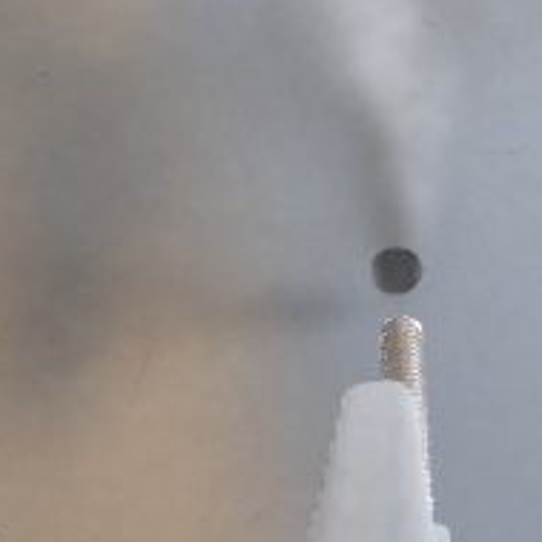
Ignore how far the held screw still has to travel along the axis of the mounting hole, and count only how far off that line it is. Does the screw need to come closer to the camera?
Yes.
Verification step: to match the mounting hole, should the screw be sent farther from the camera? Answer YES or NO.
NO
